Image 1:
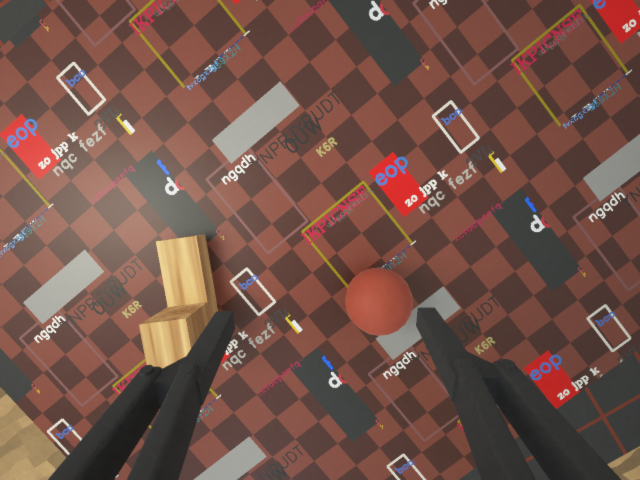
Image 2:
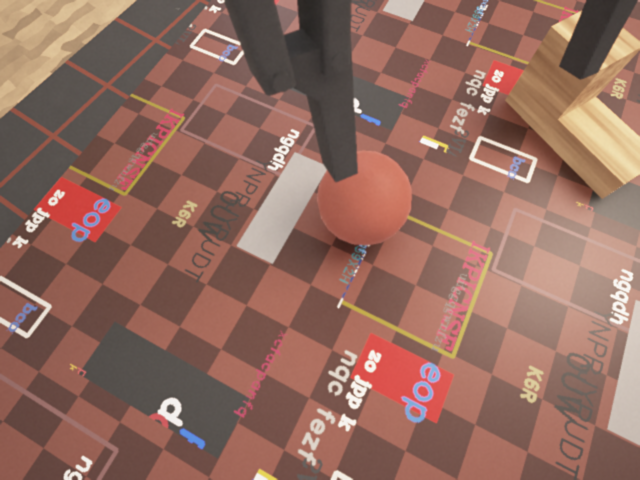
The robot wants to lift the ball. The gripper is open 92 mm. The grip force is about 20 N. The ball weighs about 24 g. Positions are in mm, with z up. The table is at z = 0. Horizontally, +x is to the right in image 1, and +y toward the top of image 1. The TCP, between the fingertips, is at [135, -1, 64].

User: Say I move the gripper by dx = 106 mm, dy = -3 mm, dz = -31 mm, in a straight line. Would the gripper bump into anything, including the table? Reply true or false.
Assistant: true

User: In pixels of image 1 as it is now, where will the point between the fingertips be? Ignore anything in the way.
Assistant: [500, 306]

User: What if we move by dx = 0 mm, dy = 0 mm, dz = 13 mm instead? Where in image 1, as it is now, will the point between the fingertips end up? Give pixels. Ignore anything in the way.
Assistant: [325, 328]

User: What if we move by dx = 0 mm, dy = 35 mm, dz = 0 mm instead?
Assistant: [325, 249]

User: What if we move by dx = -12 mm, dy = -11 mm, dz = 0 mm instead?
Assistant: [300, 339]

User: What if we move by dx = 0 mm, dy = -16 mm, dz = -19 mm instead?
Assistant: [324, 335]

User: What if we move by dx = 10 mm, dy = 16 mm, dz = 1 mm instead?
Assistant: [345, 287]

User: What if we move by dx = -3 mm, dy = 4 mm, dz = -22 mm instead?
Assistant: [320, 298]

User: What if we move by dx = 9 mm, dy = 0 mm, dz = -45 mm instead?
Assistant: [339, 295]

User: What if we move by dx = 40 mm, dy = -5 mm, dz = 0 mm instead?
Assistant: [404, 328]
